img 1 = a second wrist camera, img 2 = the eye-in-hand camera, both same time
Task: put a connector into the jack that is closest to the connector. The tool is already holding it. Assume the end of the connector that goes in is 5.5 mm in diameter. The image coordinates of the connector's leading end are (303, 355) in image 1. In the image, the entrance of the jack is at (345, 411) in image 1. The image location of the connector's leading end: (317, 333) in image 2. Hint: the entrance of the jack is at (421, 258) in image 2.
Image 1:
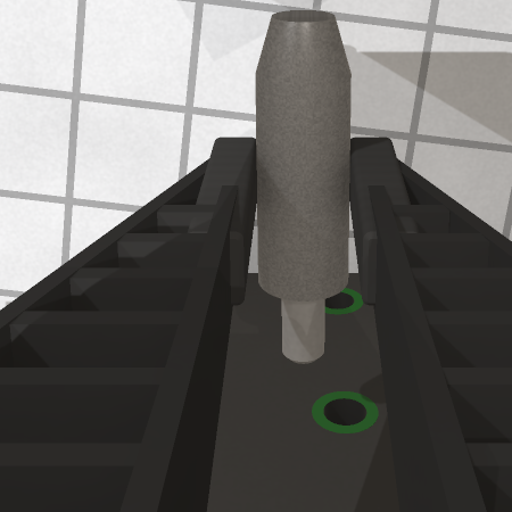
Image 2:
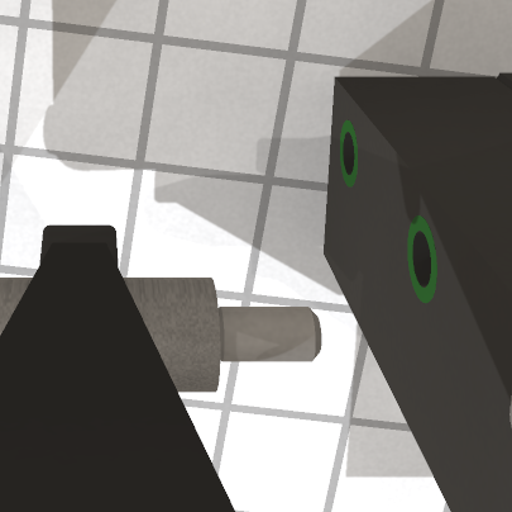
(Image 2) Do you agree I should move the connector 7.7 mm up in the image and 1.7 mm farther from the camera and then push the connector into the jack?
Yes. It's already straight, so go ahead.
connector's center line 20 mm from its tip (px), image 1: (303, 212)
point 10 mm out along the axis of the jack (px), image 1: (345, 348)
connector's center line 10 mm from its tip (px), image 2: (222, 333)
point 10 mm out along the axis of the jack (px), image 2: (330, 258)
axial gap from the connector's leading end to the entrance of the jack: 12.3 mm
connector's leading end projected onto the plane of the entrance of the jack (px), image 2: (434, 333)
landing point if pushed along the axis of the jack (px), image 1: (303, 437)
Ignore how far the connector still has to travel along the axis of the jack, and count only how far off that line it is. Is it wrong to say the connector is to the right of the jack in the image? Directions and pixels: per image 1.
Yes
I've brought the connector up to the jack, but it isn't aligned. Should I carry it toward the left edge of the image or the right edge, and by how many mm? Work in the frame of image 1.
The right edge, 5.7 mm
